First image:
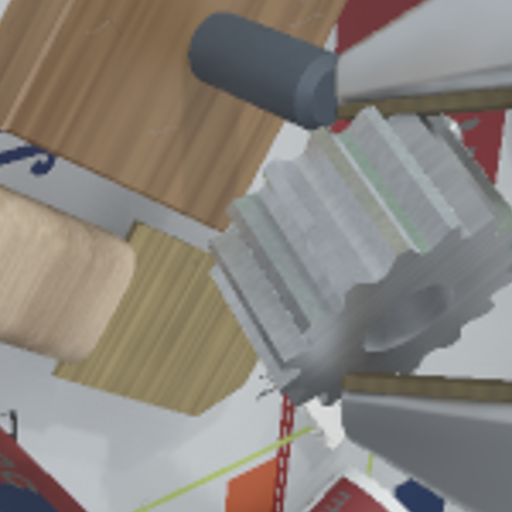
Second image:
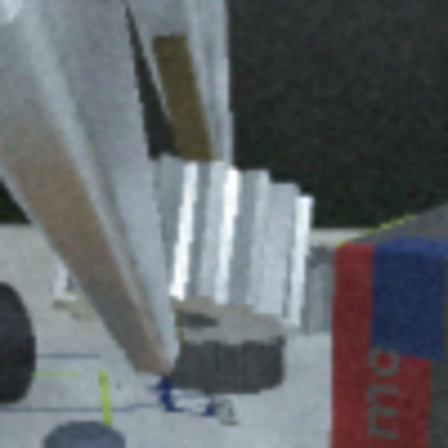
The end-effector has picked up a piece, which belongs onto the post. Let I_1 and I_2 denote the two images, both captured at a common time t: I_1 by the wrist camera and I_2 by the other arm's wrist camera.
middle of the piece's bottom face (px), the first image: (331, 205)
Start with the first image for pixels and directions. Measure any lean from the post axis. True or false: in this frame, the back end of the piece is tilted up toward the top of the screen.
False
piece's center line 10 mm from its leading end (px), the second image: (183, 244)
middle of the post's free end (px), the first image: (332, 96)
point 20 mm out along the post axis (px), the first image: (450, 149)
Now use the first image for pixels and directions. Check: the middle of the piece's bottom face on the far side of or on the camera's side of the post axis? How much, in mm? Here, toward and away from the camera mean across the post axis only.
6.8 mm to the camera's side
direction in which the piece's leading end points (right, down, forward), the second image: [-0.11, 0.93, -0.34]
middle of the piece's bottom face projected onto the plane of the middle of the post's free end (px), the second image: (174, 412)
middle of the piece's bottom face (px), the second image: (175, 318)
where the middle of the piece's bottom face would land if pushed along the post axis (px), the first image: (261, 167)
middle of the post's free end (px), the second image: (84, 429)
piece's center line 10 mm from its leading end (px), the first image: (375, 269)
